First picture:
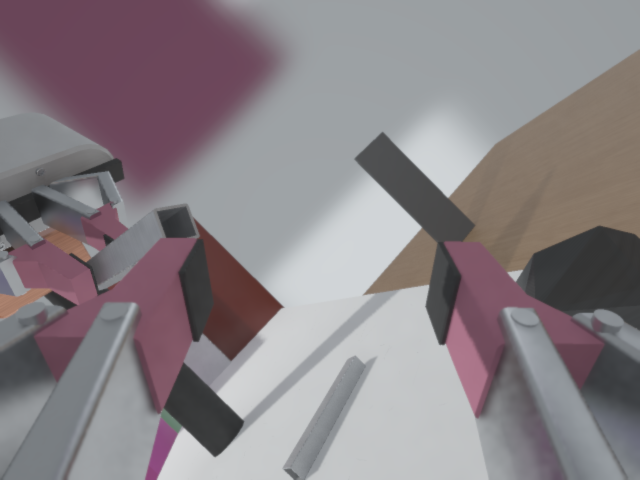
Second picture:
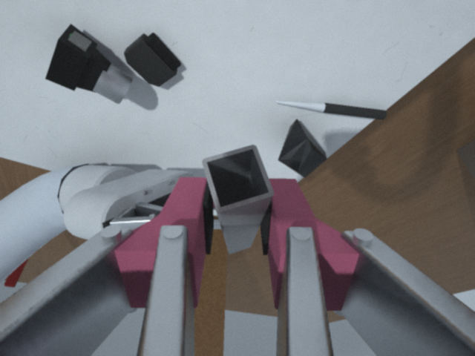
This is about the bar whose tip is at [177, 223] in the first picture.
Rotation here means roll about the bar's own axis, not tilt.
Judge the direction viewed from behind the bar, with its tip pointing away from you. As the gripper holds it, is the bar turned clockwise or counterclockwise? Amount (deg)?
counterclockwise, 18.5 deg
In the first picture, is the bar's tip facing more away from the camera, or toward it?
toward
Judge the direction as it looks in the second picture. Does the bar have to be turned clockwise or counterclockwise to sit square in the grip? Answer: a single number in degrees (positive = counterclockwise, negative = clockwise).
-18.5
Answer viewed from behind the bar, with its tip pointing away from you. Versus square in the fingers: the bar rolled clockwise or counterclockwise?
counterclockwise
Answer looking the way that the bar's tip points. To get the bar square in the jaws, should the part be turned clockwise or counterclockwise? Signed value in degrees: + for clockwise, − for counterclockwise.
+18.5
